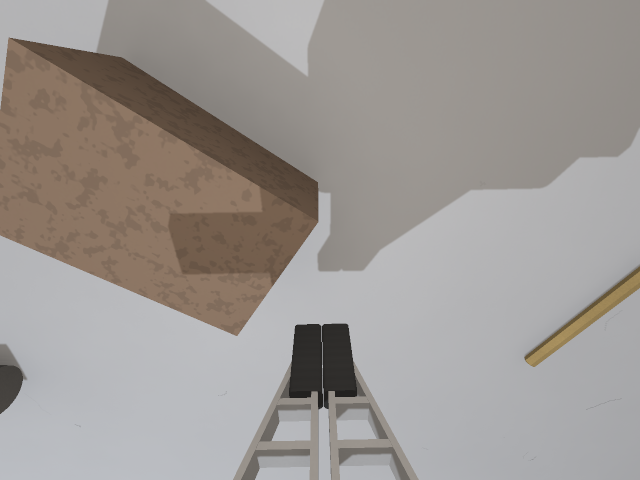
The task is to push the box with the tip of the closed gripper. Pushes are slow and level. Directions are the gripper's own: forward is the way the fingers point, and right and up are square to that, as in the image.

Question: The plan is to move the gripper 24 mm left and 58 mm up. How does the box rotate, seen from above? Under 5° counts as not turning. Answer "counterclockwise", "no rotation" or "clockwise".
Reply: counterclockwise

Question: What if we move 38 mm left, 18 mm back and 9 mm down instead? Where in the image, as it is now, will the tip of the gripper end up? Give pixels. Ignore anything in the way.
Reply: [215, 392]

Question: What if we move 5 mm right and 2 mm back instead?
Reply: [335, 335]
